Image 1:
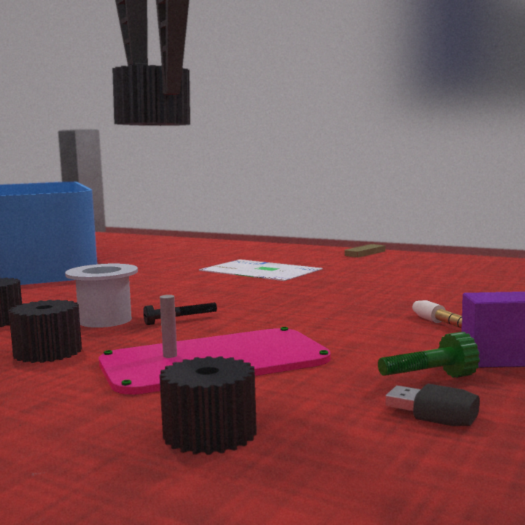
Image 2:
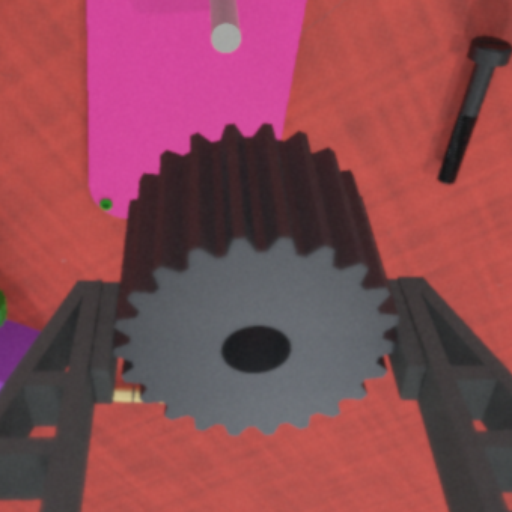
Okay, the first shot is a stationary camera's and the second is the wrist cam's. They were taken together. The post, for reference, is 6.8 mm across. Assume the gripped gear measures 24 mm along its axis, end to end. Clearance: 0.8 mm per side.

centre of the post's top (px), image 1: (167, 296)
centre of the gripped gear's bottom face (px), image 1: (152, 124)
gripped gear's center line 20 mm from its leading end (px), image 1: (151, 78)
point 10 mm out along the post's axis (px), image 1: (166, 275)
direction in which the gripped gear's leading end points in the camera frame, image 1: [0.00, 0.99, 0.16]
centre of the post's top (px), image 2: (226, 38)
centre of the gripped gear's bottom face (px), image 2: (245, 228)
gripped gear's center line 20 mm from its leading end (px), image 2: (254, 327)
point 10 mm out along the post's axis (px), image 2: (227, 55)
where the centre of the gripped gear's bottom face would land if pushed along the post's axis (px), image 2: (226, 26)
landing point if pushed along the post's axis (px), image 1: (161, 297)

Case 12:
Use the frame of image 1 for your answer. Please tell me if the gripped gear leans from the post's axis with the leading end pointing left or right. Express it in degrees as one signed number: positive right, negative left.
-2

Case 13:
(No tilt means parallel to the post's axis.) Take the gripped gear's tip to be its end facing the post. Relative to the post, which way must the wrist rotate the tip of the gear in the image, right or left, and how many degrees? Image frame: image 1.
Right, 2 degrees

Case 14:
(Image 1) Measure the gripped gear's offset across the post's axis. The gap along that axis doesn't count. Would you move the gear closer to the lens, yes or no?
No

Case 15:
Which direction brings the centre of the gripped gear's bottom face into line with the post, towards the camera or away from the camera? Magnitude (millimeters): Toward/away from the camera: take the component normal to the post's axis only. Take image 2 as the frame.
away, 3 mm
